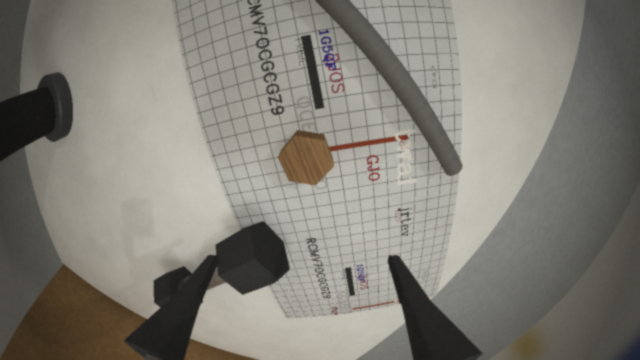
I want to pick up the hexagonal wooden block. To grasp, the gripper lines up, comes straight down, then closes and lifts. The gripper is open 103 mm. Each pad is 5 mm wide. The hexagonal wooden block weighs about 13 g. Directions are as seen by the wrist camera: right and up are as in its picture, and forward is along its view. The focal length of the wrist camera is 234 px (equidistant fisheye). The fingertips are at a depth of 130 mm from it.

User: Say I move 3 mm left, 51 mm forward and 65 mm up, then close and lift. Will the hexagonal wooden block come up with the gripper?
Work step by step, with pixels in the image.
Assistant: Open fingertips: [239, 158] and [367, 155]
Their height above the table: 10 mm
Way in: clear.
The fingers overlap it by 7 mm from their tips.
Width at the pads: 40 mm
Once gripped, the pads press on it about 15° from head-on.
Weight: about 13 g
Center of mass: [306, 157], 2 mm horizontally from the middle of where it's gripped
The pads can hold that.
Answer: Yes.

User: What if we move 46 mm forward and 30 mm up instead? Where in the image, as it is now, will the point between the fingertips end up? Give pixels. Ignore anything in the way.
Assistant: [304, 203]

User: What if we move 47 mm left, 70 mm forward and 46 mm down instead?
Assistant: [256, 279]

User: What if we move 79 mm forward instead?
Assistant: [307, 232]

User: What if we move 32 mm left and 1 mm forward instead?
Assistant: [248, 258]

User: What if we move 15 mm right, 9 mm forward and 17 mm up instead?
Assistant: [326, 229]

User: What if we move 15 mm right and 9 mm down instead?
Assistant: [326, 276]

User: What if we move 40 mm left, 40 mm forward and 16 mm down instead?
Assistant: [254, 261]

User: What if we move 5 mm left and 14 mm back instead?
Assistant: [288, 270]
